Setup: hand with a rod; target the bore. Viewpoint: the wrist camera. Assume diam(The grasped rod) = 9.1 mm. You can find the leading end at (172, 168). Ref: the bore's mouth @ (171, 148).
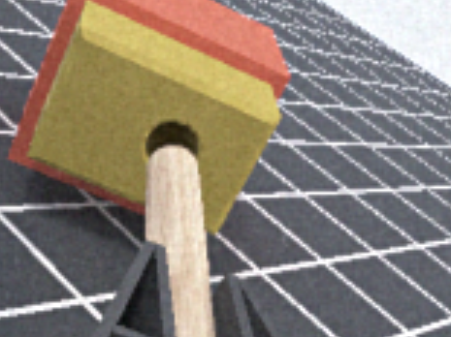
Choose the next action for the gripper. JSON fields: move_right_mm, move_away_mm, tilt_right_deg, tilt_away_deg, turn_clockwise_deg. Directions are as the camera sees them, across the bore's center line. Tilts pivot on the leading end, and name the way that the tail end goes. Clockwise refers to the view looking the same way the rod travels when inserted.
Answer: {"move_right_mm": 0.1, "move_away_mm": 0.0, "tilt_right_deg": 0, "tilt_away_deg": 0, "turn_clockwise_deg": 0}
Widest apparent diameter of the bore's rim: 53 px
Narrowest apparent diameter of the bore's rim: 50 px
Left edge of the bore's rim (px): (145, 149)
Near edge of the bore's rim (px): (170, 123)
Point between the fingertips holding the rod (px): (175, 296)
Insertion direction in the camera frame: [0.00, -0.56, 0.83]
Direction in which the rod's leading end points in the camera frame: [0.00, -0.56, 0.83]
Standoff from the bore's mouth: 9.4 mm
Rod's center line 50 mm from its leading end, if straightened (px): (178, 321)
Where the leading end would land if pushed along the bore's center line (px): (171, 148)
